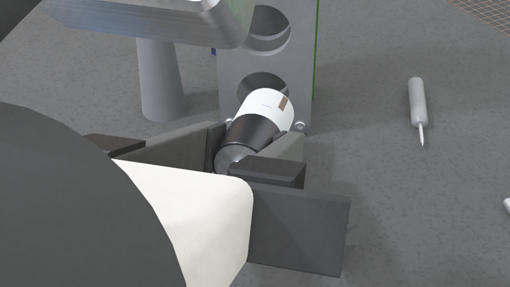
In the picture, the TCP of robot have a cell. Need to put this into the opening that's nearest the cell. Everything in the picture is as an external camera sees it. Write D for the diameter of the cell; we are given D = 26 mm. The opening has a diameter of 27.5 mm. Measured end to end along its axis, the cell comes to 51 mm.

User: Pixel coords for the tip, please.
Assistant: (268, 111)
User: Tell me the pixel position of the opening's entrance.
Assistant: (263, 94)
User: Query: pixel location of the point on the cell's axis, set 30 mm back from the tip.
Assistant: (252, 143)
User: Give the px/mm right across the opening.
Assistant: 1.9
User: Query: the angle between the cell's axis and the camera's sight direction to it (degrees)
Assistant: 33°
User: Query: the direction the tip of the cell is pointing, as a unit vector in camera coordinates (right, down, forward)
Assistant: [0.27, -0.54, 0.80]
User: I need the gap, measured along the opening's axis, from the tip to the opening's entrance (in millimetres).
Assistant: 16.0 mm
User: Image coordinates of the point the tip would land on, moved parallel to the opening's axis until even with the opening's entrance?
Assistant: (270, 93)
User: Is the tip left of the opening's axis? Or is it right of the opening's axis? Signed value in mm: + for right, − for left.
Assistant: 4.0
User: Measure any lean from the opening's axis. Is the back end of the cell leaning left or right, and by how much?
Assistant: Left, 11°
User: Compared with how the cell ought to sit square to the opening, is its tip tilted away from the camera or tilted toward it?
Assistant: Away from the camera
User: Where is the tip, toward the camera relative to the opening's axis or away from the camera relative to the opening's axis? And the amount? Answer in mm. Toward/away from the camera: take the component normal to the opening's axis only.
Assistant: toward, 1.4 mm
